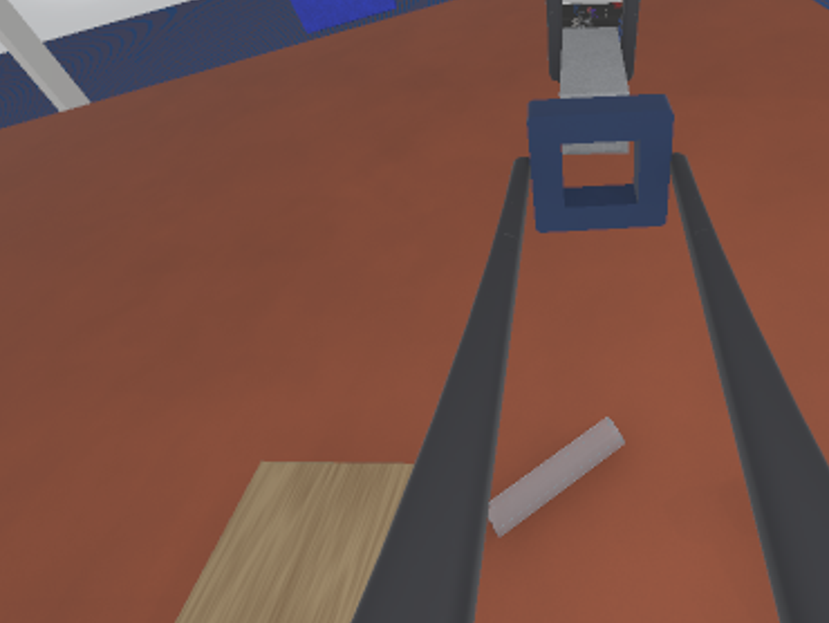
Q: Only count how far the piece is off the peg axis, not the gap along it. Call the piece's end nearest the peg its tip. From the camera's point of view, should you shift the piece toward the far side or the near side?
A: The near side

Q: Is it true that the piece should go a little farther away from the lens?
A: No
